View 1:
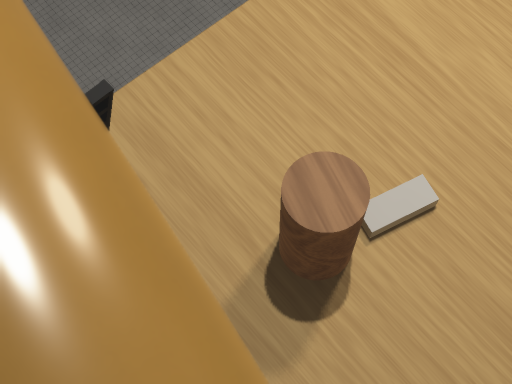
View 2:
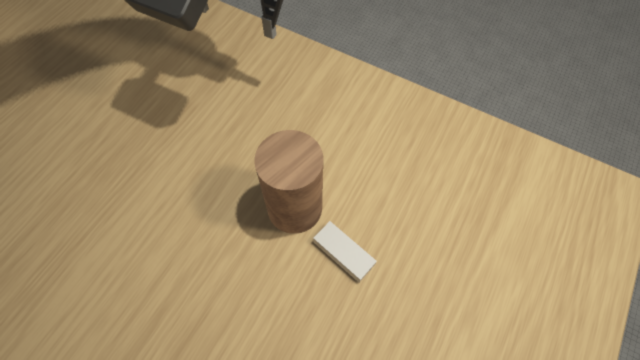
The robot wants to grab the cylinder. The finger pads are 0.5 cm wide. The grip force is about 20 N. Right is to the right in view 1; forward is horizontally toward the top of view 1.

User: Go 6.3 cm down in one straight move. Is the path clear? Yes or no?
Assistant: Yes
